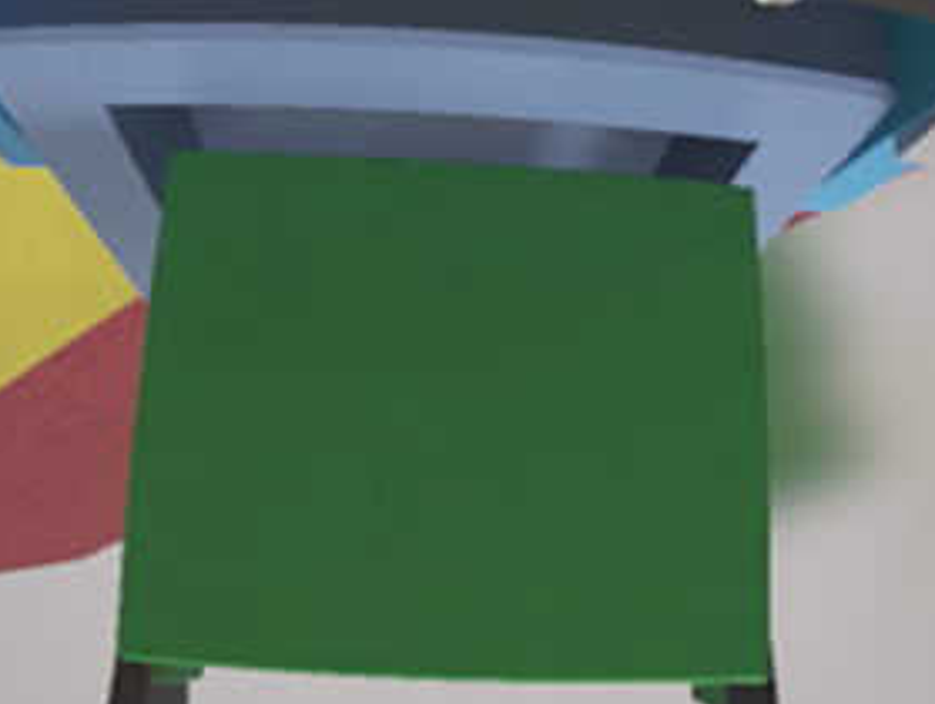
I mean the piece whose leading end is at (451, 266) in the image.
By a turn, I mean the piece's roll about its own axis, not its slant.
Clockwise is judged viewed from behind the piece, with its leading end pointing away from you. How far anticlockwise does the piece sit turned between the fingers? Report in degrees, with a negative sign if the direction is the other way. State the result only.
-8.7
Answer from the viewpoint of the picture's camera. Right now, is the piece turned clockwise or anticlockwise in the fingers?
Clockwise
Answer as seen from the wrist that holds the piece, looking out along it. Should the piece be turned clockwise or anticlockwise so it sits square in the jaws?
Anticlockwise
